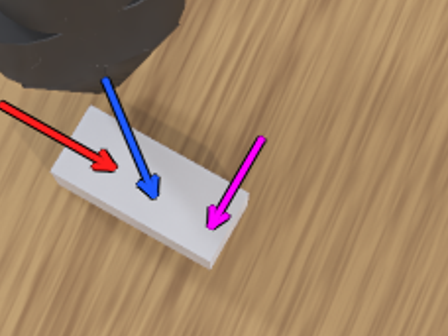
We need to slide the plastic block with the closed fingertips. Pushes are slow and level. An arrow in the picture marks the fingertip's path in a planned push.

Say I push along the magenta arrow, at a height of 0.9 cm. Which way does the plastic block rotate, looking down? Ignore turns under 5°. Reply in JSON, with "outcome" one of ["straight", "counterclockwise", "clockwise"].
{"outcome": "clockwise"}

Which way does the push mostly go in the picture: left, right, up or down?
down
